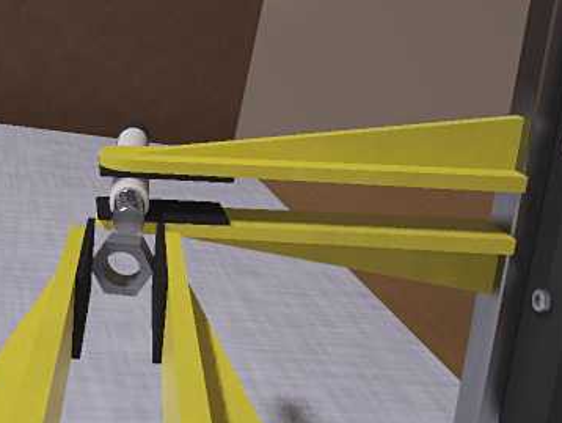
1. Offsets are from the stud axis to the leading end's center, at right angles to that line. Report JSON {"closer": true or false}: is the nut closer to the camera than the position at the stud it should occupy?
{"closer": false}

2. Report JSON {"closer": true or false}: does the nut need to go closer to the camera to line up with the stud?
{"closer": true}

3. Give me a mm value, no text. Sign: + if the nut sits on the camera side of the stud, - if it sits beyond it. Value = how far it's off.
-4.8

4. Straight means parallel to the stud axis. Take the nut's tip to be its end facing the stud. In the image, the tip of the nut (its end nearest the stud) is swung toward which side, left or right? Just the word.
right
